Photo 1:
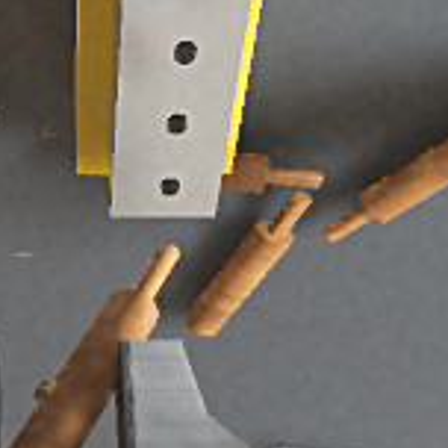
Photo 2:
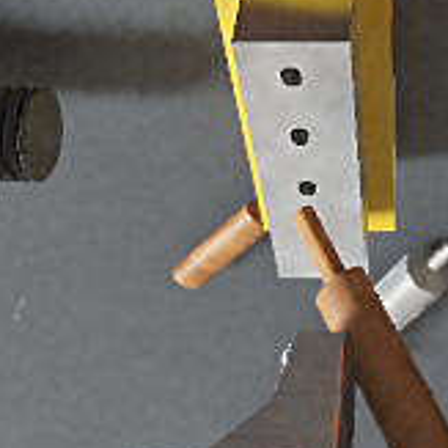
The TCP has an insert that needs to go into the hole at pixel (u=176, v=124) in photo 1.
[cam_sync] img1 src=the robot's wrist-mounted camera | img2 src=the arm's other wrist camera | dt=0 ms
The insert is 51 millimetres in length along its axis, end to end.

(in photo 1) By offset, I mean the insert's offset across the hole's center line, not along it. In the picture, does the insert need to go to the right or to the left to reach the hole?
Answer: It needs to go to the right.

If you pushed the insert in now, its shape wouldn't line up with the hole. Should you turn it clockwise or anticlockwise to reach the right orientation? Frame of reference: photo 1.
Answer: Turn it anticlockwise.

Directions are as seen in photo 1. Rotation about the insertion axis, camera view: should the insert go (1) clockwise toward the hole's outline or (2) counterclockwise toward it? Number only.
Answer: 2

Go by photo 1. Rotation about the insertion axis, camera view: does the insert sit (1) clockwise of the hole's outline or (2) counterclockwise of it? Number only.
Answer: 1

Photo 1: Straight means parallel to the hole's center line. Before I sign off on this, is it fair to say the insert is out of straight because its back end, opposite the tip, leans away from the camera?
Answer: No

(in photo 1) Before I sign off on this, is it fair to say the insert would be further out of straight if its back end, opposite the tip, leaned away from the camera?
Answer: No

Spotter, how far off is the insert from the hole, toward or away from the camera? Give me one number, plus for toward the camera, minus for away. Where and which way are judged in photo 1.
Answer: -6 mm

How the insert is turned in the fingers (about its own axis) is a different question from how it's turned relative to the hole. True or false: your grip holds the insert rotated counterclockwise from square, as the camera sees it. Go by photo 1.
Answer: False

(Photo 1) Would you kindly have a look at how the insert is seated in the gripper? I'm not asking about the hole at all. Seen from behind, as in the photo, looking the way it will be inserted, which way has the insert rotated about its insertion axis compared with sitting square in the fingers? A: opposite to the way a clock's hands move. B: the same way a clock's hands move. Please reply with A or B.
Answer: B

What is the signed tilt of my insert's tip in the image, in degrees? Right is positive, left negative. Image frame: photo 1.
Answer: 27°

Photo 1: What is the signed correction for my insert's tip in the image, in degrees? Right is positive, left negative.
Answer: -27°
